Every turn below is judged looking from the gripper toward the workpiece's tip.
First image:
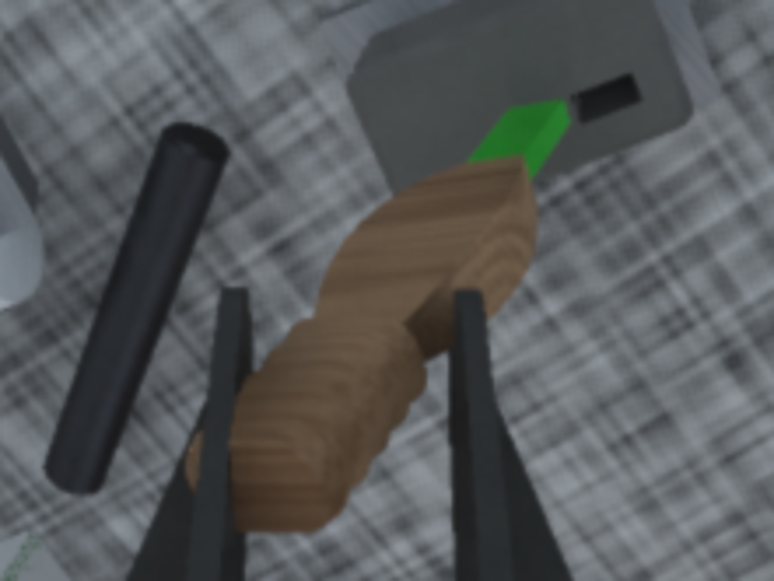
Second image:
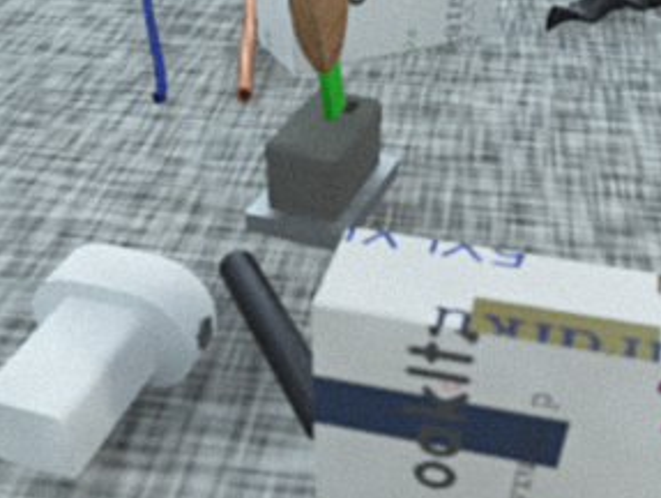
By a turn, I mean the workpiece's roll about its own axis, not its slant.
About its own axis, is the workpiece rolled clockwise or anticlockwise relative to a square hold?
Anticlockwise

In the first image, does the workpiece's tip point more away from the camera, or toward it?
Away
